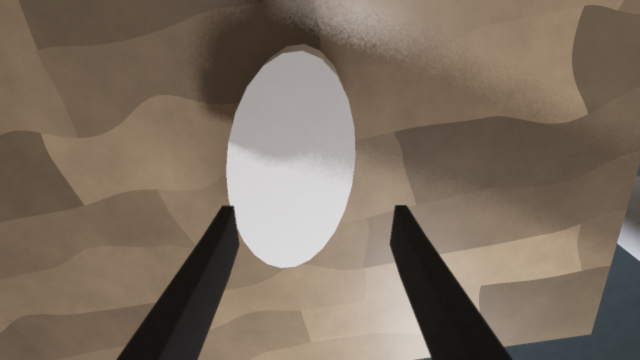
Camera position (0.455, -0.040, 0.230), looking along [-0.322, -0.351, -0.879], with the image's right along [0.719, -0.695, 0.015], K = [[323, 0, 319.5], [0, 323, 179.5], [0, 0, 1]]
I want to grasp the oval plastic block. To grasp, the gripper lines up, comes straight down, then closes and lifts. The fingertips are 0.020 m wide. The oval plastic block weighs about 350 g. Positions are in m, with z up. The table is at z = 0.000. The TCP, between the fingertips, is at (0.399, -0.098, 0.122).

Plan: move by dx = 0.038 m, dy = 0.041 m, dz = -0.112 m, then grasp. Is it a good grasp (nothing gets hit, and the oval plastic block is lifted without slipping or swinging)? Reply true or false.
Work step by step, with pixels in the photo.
Open fingertips: (261, 47) and (362, 48)
Their height above the table: 0.010 m
Way in: clear.
The fingers overlap it by 0.025 m from their tips.
They meet a corner or a slope.
That's too steep for friction to hold.
Answer: false
